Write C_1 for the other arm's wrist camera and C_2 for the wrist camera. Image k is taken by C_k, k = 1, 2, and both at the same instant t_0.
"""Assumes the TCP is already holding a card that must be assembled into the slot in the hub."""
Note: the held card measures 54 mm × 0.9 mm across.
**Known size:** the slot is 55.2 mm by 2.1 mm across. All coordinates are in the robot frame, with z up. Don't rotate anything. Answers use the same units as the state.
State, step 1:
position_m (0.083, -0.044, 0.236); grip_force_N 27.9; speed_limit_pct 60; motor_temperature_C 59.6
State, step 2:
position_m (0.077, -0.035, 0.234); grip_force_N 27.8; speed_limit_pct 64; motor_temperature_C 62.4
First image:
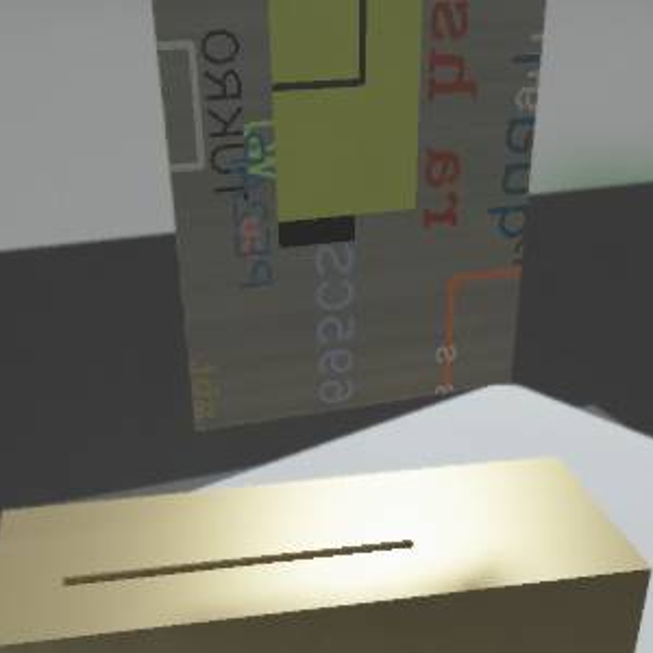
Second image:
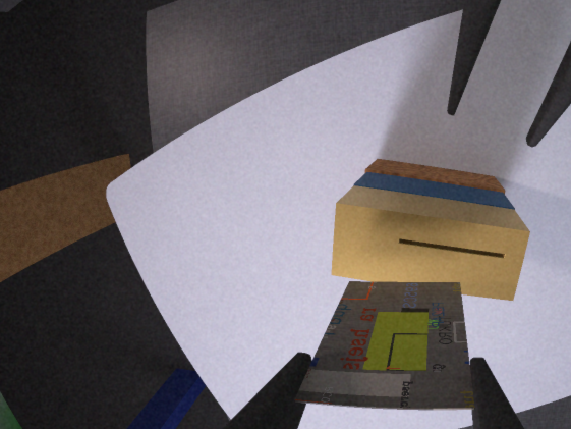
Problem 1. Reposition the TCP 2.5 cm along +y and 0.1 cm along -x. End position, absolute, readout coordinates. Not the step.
(0.076, -0.010, 0.234)
